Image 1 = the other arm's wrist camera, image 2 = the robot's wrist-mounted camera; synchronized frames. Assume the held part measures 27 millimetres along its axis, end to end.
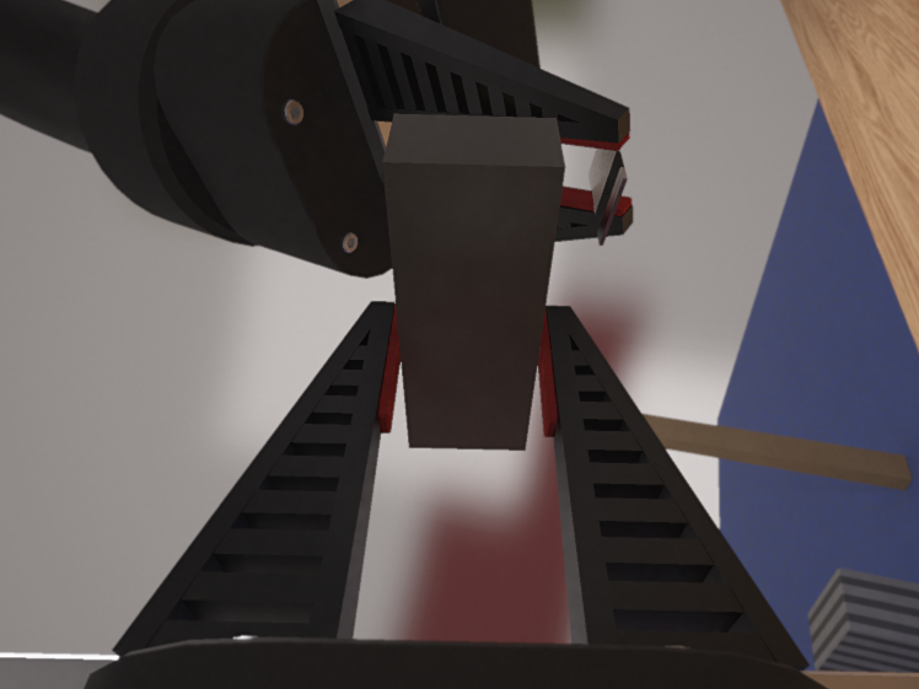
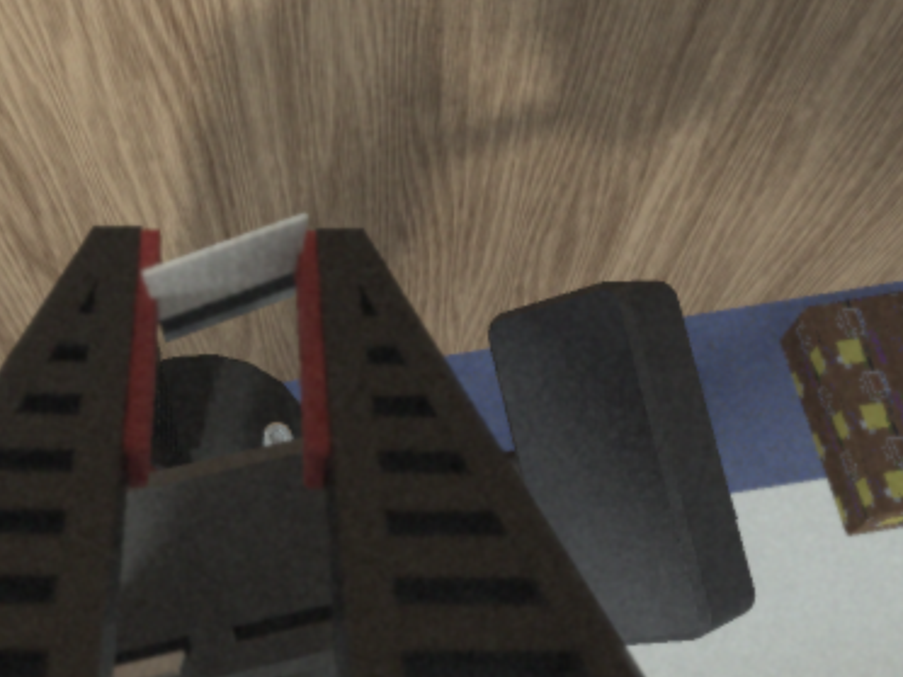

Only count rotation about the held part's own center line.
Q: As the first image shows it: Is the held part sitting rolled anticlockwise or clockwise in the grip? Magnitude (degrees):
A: clockwise, 21°
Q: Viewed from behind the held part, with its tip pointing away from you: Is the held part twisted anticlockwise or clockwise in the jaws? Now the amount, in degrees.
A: anticlockwise, 21°
